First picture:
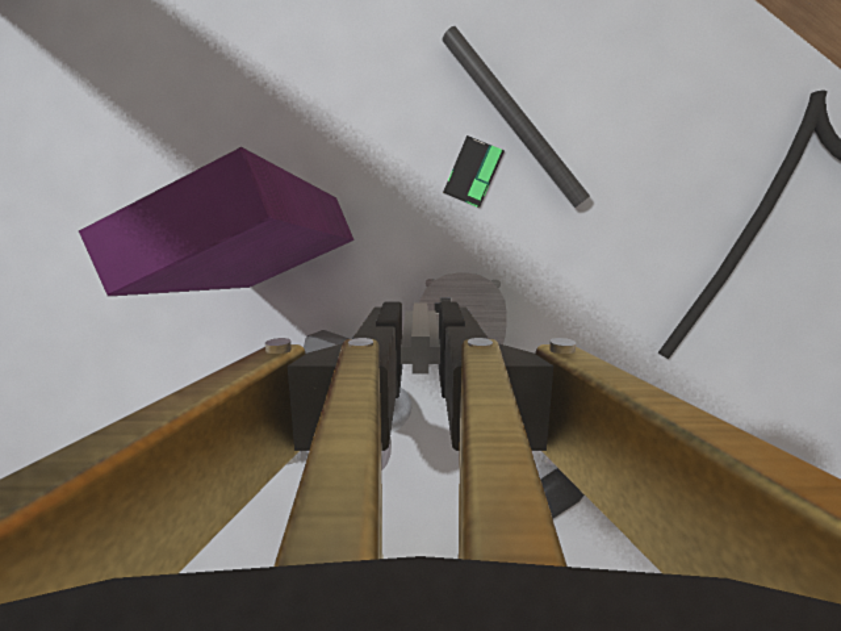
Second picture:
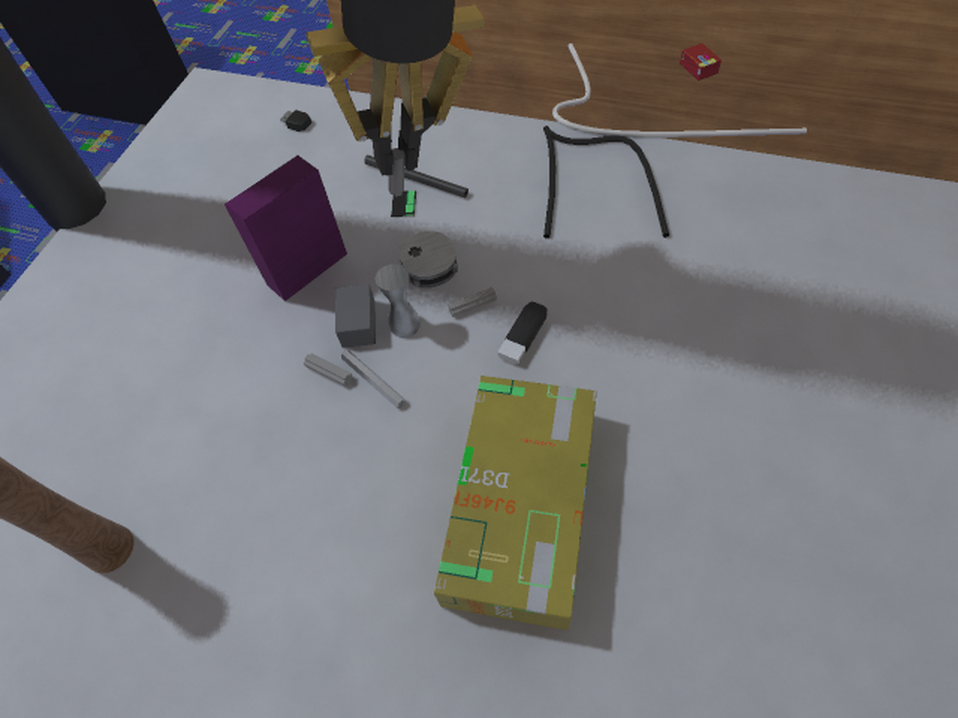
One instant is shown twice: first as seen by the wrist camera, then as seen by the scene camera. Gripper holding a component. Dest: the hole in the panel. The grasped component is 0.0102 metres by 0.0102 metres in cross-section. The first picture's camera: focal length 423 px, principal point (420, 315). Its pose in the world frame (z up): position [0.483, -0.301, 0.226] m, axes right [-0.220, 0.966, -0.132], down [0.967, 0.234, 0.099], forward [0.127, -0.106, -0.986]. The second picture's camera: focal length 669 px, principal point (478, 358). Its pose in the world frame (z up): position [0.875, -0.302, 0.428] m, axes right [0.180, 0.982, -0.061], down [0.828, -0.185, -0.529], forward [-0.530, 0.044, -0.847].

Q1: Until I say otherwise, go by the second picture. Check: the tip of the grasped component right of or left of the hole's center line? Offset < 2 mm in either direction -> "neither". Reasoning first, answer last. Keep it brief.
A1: Tip at (396, 190), hole at (414, 251)
Gap along the axis ≈ 66.4 mm
Pushed straight in, it lands at (409, 250)
Its miss has a component of 5.0 px left
Scale that way ≈ 1.23 px/mm
Offset = 5.0 / 1.23 = 4.1 mm
Final answer: left

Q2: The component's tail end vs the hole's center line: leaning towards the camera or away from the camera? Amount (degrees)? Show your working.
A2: If it were straight, the component would be seen about 47° from end-on
It's seen about 40° from end-on
Its tail end leans 47 - 40 = 7° towards the camera, so its tip points away from the camera
Final answer: towards, 7°

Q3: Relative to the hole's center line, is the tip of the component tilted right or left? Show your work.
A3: Tip at (396, 190)
30 mm back along its center line: (396, 161)
If it were straight, that would be at (389, 158)
The difference has a component of 6.8 px right
At about 1.44 px/mm, that's 6.8 / 1.44 = 4.7 mm
Its tail end leans asin(4.7 / 30) = 9° that way, so its tip points left
Final answer: left

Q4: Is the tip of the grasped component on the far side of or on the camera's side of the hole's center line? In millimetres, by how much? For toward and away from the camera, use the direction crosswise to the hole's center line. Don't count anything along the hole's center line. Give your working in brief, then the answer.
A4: Tip at (396, 190), hole at (414, 251)
Gap along the axis ≈ 66.4 mm
Pushed straight in, it lands at (409, 250)
Its miss has a component of 1.4 px away from the camera
Scale that way ≈ 0.92 px/mm
Offset = 1.4 / 0.92 = 1.5 mm
Final answer: far side, 1.5 mm

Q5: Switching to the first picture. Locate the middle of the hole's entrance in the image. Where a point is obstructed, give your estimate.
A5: (445, 308)

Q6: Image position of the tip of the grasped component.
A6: (420, 317)

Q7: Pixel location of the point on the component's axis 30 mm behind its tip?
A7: (420, 345)

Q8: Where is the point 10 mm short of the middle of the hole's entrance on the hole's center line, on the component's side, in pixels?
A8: (443, 310)

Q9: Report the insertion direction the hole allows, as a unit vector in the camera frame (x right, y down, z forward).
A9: [0.13, -0.10, 0.99]

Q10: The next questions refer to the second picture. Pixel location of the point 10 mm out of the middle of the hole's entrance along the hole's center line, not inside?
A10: (413, 243)

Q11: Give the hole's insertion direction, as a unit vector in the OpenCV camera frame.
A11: [0.06, 0.53, 0.85]

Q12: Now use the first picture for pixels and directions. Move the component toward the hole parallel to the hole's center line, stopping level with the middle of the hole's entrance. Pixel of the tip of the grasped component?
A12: (438, 303)
